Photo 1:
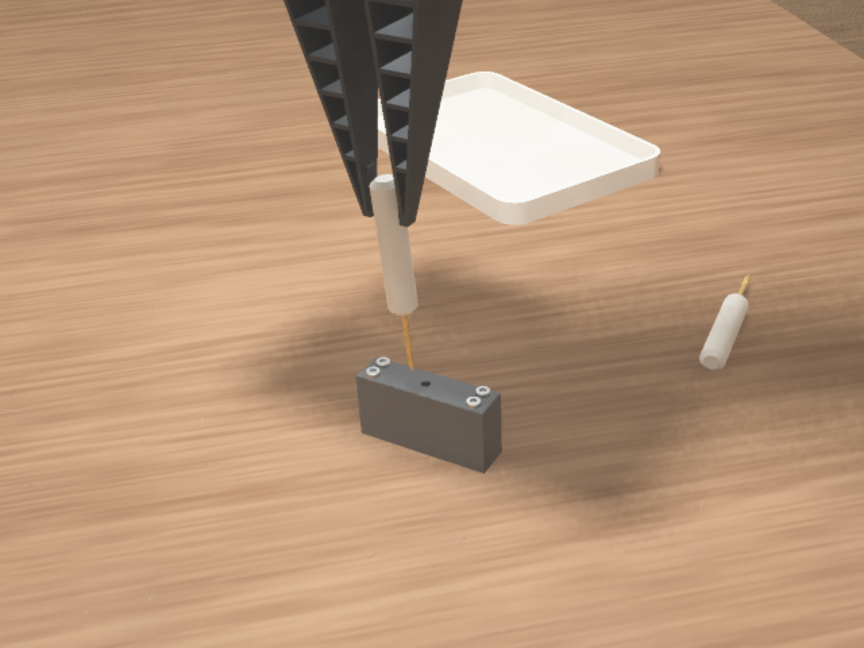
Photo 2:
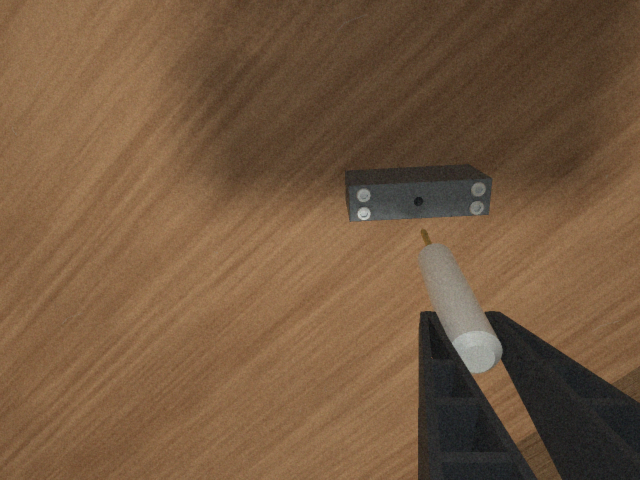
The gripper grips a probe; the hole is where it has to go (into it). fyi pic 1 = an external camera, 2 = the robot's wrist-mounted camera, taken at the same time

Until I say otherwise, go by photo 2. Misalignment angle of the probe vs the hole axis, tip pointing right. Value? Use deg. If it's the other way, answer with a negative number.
4

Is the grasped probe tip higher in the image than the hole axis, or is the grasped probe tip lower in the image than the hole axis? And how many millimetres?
7.5 mm lower

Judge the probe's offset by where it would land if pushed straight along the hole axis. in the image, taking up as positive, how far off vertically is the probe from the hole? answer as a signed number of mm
-7.5 mm
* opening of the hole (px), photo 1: [425, 383]
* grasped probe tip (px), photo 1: [412, 371]
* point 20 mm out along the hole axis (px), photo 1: [422, 338]
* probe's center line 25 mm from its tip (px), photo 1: [403, 311]
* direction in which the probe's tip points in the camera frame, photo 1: [0.11, 0.86, 0.50]
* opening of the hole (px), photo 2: [418, 201]
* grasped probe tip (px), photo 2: [422, 228]
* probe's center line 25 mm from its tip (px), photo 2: [434, 256]
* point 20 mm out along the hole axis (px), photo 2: [431, 218]
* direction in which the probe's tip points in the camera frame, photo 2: [0.08, -0.37, 0.93]
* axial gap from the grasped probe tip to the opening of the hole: 9.9 mm
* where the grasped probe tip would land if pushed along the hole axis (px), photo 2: [416, 220]
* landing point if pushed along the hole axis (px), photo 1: [414, 394]
